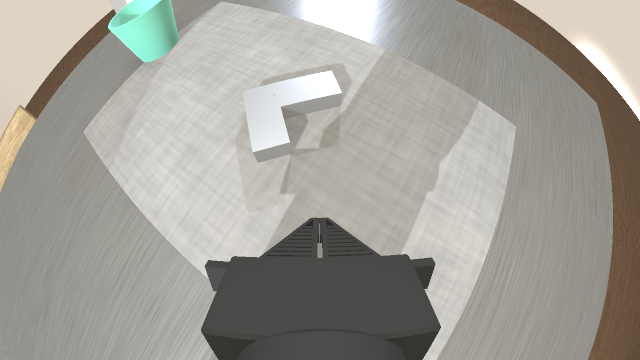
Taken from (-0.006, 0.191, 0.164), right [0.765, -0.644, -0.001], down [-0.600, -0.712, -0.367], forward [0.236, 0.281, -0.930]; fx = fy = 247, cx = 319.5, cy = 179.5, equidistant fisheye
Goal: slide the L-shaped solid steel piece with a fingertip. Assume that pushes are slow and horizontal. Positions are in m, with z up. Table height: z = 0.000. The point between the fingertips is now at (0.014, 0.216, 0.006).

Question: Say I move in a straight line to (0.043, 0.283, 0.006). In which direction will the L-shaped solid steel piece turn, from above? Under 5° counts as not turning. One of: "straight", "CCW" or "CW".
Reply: straight

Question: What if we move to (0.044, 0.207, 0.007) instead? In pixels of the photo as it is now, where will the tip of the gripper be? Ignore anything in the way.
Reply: (362, 204)

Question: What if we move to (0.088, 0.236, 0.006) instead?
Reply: (377, 139)

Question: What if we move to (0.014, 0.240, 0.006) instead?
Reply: (296, 195)

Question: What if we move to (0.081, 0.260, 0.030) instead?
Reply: (352, 103)
